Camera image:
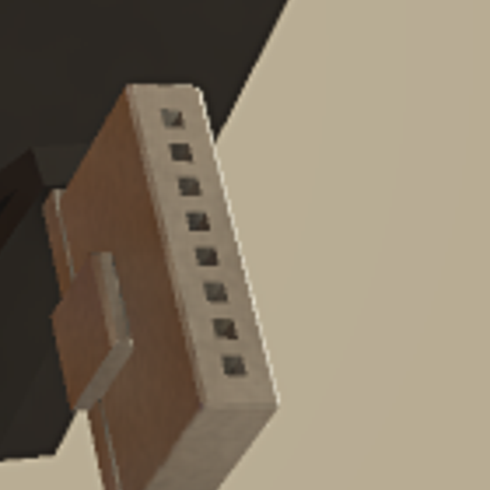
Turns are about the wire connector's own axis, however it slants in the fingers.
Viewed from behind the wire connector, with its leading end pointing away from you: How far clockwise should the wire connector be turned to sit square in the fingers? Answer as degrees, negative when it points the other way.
7
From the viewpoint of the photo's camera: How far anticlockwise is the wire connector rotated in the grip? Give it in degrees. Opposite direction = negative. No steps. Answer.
-7
